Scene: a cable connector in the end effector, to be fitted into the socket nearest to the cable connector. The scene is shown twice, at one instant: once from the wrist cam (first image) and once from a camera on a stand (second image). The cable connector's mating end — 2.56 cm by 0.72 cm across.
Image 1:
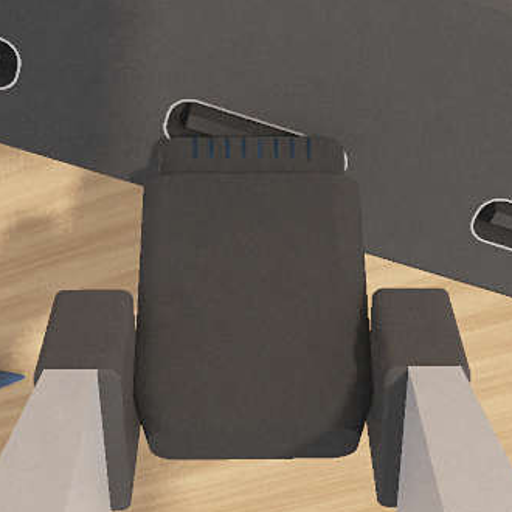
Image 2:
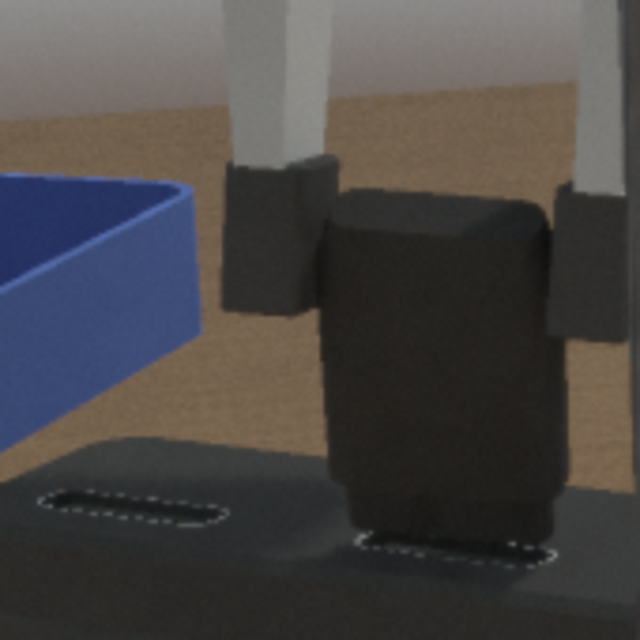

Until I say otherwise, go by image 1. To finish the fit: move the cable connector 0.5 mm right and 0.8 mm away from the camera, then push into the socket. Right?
No. Tilt the cable connector's rear end 5 degrees left and 18 degrees towards the camera, pivoting on its tip. Roll it 18 degrees clockwise, as seen from its rear end. Then make that move, and push it straight in.
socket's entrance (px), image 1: (256, 145)
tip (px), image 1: (251, 152)
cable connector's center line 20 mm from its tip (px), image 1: (252, 273)
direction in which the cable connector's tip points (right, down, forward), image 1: [-0.02, -0.87, 0.50]
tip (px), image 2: (452, 523)
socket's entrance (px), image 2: (455, 548)
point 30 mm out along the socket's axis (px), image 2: (445, 310)
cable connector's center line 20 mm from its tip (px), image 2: (445, 387)
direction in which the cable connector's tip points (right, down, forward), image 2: [0.00, 0.78, 0.62]
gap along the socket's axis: 3.0 mm
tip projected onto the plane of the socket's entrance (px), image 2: (453, 546)
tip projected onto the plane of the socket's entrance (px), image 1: (253, 140)
